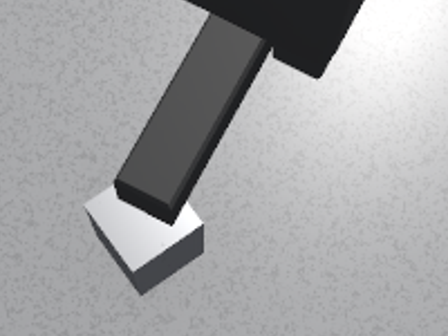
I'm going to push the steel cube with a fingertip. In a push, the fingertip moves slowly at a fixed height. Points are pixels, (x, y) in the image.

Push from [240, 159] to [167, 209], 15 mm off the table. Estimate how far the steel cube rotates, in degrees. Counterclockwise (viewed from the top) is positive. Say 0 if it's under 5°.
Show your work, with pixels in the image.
In the image, it goes mostly left.
The center of mass is at [146, 230]. Projected to the push's height, it's at [145, 223].
The push's line passes through the center of mass.
Pushing left, through the center of mass, slides it with almost no turn.
Answer: 0
